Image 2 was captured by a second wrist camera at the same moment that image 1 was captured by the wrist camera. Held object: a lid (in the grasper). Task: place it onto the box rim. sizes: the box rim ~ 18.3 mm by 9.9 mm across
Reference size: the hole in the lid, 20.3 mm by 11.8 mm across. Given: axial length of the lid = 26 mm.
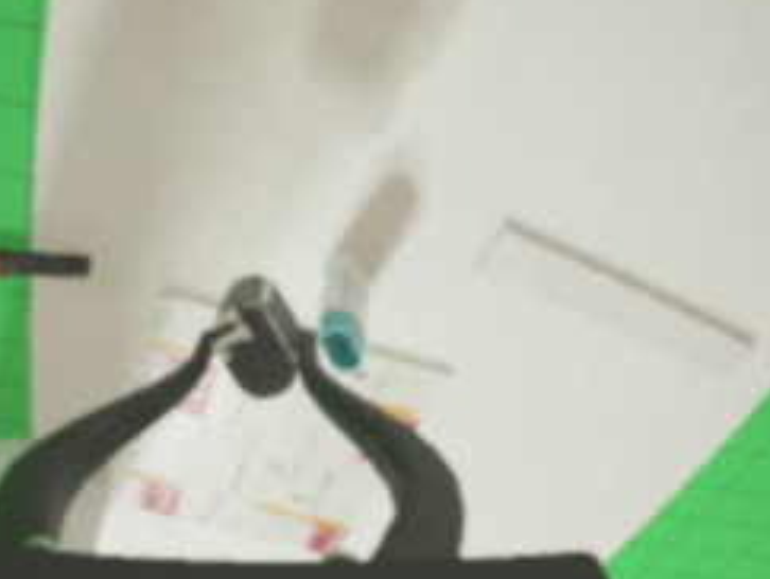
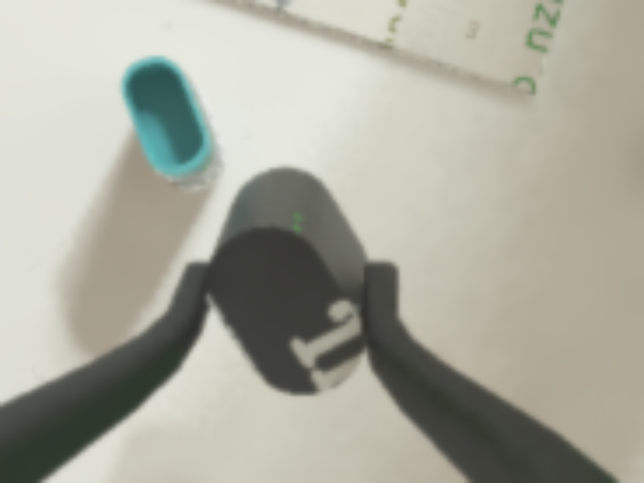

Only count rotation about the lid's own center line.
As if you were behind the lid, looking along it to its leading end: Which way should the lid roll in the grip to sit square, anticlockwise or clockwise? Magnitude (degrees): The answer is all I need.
Clockwise, 29.4°
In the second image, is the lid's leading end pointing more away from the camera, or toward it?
Away
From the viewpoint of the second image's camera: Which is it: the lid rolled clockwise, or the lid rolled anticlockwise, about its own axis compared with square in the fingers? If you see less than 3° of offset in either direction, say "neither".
Anticlockwise
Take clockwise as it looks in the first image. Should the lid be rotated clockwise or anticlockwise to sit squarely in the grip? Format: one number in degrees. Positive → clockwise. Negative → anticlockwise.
29.4
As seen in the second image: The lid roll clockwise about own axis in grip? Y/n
No
